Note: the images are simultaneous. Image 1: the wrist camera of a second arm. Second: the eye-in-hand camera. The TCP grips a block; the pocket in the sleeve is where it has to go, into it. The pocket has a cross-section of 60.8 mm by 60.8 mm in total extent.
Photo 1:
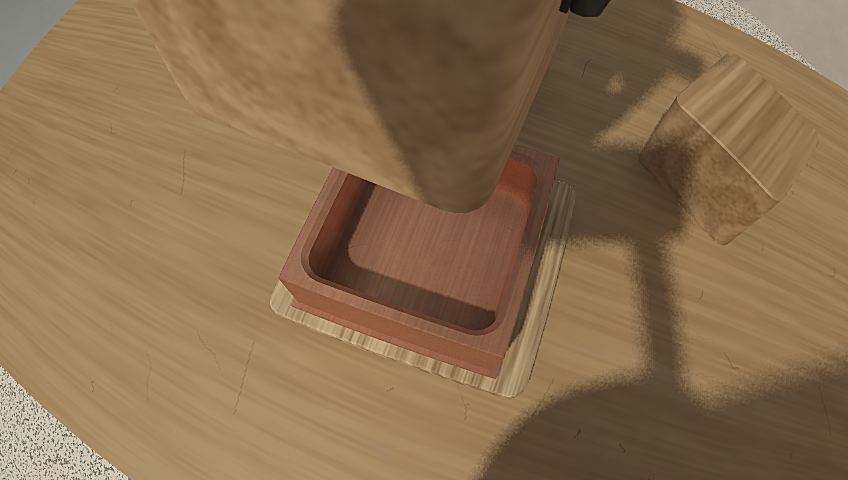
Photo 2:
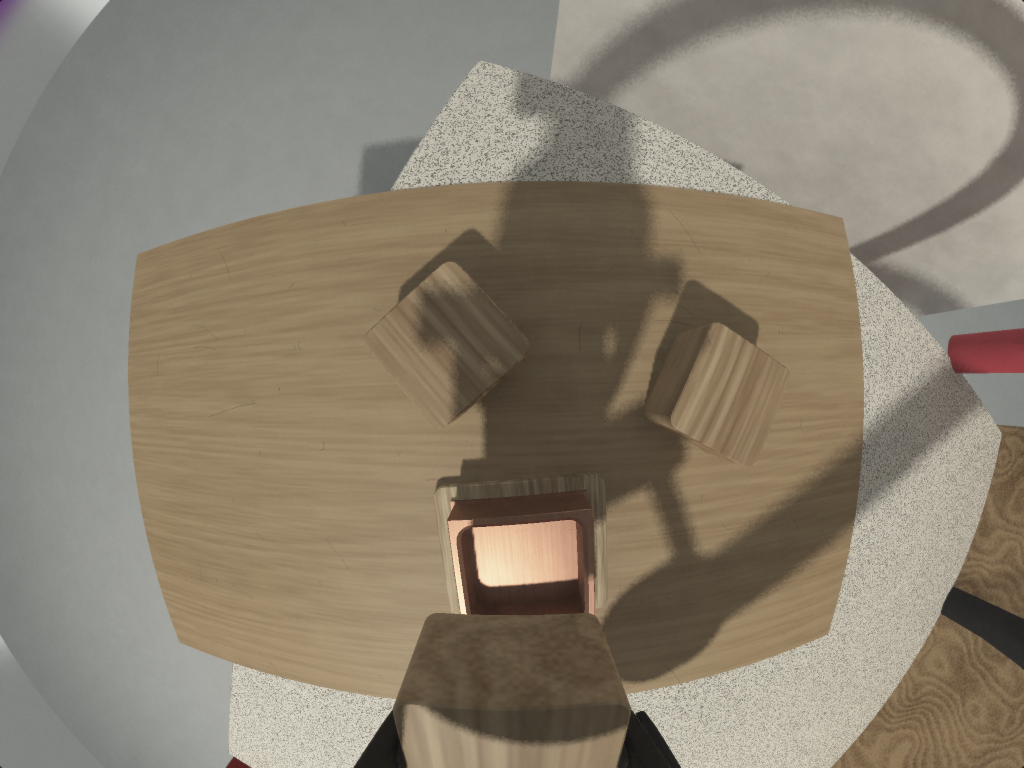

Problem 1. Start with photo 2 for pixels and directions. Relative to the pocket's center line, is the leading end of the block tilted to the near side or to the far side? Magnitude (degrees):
0.0 degrees
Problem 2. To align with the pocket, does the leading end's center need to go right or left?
right
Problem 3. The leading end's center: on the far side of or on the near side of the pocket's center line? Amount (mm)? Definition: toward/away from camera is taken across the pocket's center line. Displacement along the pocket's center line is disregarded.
far side, 3 mm
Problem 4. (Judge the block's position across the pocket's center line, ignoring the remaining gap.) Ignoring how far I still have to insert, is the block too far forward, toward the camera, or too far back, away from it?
It's too far back.
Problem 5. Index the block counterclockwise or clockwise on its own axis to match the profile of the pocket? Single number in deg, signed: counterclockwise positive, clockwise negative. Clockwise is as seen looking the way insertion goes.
4.7
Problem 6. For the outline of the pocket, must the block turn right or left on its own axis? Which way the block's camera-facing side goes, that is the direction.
left
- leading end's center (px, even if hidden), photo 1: (389, 42)
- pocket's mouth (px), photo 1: (427, 213)
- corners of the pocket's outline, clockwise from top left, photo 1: (375, 115), (542, 165), (492, 335), (299, 268)
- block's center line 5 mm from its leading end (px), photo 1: (387, 22)
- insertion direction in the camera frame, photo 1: [-0.01, 0.40, 0.92]
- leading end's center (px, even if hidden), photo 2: (512, 677)
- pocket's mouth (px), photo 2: (525, 579)
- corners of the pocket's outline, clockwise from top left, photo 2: (458, 529), (582, 519), (585, 620), (472, 629)
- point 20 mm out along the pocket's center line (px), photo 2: (526, 599)
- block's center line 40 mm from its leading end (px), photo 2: (512, 762)
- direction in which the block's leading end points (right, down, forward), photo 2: [0.00, 0.00, 1.00]
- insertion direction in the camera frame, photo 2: [0.00, 0.00, 1.00]
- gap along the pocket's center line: 72 mm
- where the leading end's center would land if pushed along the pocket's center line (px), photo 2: (512, 585)
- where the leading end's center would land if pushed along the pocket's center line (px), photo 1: (403, 214)
